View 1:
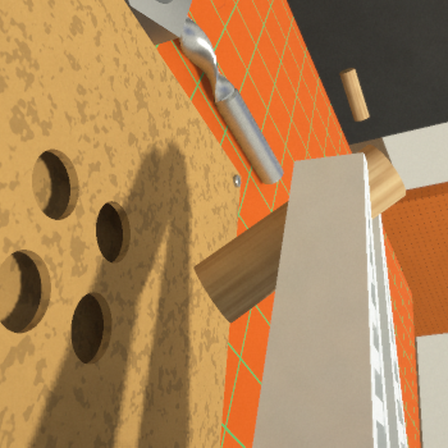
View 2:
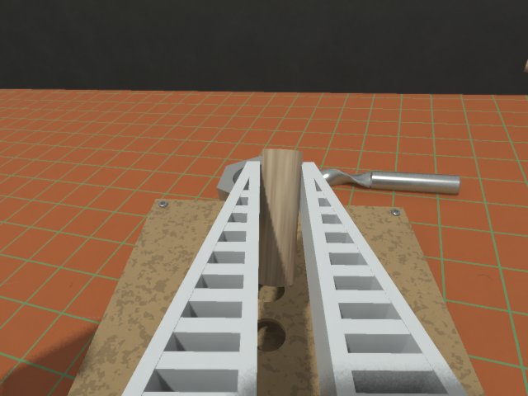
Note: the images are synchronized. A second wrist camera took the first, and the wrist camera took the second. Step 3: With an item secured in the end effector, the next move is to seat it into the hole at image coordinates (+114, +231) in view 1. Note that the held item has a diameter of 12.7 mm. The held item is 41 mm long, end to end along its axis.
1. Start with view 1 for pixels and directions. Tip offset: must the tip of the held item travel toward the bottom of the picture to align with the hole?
no

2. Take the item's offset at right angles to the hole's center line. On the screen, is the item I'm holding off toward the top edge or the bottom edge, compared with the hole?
bottom

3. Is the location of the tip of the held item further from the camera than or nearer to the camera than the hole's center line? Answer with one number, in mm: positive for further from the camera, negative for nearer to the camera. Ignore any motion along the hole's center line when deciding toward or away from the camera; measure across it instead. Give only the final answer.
-5

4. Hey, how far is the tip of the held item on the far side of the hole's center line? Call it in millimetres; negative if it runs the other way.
-5

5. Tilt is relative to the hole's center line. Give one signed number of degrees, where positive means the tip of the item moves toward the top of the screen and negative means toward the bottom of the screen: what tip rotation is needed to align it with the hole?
29

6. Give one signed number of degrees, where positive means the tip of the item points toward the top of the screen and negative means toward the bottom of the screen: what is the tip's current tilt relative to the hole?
-29

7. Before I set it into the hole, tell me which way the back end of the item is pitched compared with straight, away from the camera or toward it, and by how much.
Away from the camera by 17°

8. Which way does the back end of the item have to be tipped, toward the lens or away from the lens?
Toward the lens
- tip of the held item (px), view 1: (212, 294)
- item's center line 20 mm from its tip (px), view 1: (299, 232)
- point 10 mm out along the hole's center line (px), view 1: (157, 226)
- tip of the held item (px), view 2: (274, 280)
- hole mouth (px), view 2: (268, 288)
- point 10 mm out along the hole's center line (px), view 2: (269, 271)
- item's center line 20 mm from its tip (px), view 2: (278, 218)
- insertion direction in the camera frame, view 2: [-0.02, 0.80, 0.60]
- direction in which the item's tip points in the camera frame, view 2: [-0.06, 1.00, 0.07]
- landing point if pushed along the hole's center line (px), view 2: (271, 322)
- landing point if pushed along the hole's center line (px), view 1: (102, 306)

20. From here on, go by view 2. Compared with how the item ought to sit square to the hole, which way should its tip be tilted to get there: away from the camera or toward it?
Away from the camera

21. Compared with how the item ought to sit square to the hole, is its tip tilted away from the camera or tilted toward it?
Toward it
